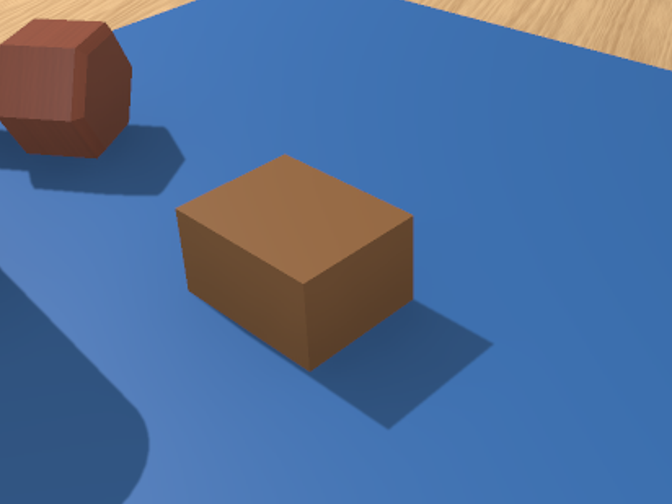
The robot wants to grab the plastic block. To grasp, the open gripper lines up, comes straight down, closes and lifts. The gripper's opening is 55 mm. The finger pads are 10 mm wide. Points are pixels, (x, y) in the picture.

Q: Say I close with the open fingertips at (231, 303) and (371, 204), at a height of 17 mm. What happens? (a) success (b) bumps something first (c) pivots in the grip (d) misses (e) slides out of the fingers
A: a
